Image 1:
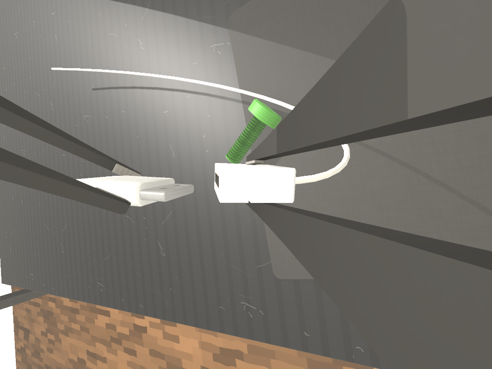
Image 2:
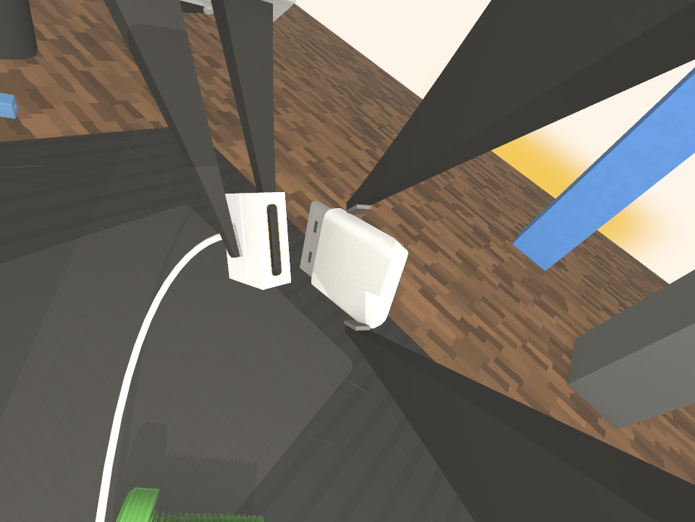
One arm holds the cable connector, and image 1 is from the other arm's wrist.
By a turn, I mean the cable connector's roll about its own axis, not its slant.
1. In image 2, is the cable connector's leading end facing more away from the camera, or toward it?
away
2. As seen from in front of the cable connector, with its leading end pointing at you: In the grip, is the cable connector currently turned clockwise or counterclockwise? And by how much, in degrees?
12.8 degrees clockwise
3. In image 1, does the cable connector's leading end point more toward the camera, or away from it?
toward
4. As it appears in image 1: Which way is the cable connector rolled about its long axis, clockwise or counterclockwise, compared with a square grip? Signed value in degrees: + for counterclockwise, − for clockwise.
-12.8
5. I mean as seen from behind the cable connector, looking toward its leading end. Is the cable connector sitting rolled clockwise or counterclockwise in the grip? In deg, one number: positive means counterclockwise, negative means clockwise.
12.8
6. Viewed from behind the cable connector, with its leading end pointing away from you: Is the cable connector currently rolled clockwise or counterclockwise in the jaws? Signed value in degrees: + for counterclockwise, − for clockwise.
12.8
